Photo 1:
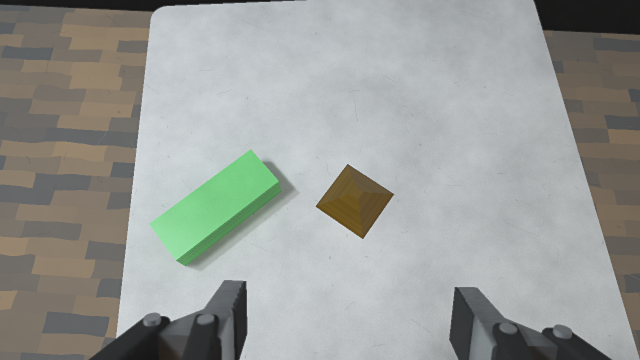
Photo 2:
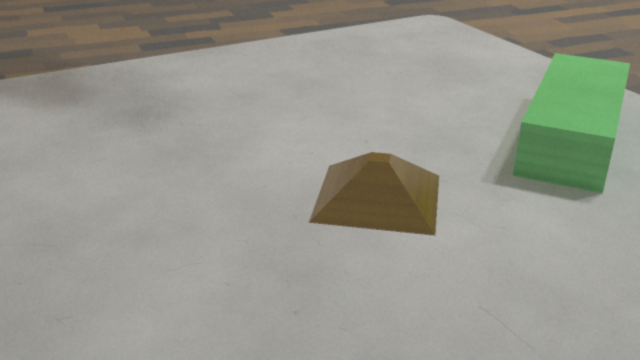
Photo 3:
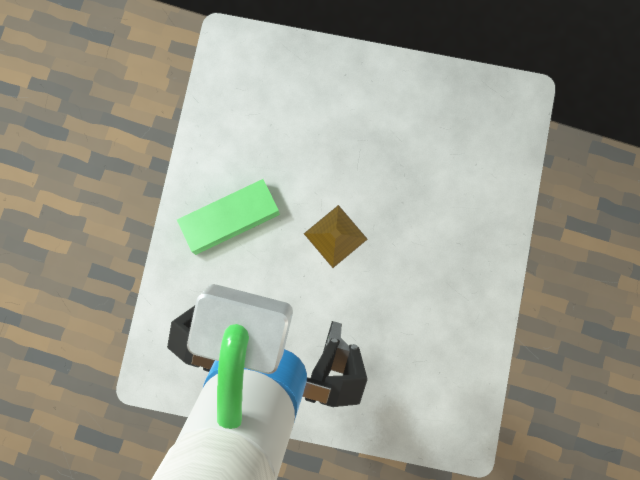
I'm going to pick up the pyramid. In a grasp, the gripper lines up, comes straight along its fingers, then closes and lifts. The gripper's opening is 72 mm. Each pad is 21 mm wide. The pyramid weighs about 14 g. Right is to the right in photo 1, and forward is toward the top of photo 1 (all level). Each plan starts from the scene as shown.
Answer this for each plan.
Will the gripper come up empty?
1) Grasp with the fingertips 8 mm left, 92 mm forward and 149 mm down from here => Yes.
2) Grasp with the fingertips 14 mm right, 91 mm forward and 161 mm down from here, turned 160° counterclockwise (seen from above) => Yes.
